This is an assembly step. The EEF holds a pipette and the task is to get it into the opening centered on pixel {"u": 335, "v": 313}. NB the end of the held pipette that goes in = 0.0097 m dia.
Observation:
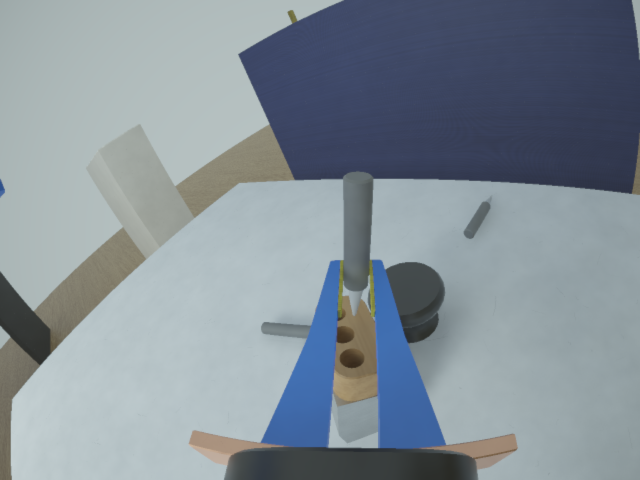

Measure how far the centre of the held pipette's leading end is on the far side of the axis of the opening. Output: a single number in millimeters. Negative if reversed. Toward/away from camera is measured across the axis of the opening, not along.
-8.7
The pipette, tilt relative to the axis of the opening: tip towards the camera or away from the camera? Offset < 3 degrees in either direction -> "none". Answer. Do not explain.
none
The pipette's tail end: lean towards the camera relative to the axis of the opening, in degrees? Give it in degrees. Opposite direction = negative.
2
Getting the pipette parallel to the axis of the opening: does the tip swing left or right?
Right
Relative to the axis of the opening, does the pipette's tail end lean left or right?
Right
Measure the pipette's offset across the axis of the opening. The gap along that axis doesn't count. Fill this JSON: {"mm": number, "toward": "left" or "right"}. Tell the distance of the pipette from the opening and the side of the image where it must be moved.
{"mm": 11.6, "toward": "left"}
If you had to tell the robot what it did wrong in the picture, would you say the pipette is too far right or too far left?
I'd say it's too far right.
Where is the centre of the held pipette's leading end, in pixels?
[354, 314]
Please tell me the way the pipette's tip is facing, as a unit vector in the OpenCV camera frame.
[0.05, 0.85, 0.53]
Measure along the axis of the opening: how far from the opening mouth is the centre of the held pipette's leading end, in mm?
7.3 mm
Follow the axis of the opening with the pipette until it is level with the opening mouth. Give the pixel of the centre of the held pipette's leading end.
[354, 323]
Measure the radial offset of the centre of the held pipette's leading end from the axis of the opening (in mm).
14.5 mm
